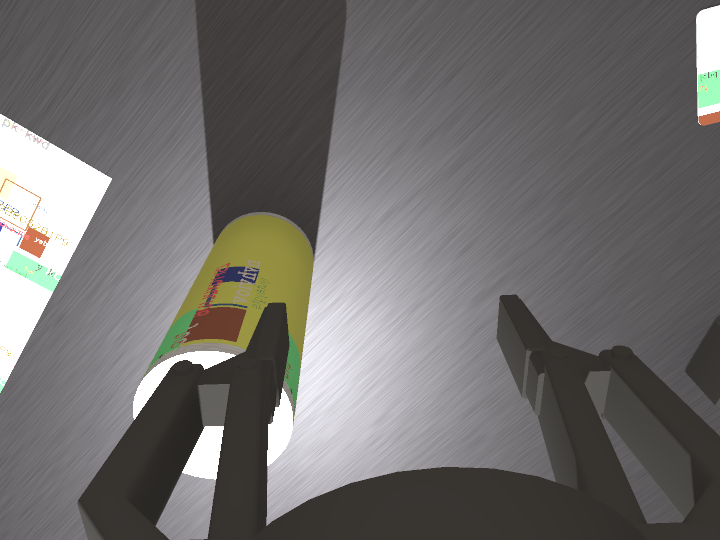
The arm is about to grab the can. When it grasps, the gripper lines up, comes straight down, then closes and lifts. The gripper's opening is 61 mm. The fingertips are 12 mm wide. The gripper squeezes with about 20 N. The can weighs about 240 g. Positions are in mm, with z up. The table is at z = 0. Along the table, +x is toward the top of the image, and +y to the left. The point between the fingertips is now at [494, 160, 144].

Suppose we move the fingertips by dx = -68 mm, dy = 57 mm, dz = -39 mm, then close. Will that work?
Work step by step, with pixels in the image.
Open fingertips: [160, 426] and [314, 421]
Their height above the table: 105 mm
Way in: clear.
The fingers overlap it by 29 mm from their tips.
They meet a corner or a slope.
That's too steep for friction to hold.
Answer: No

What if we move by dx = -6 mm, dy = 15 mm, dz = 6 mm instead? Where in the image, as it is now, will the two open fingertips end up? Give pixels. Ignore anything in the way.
[235, 355] and [449, 347]

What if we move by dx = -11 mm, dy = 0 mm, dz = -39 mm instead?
[300, 297] and [471, 291]
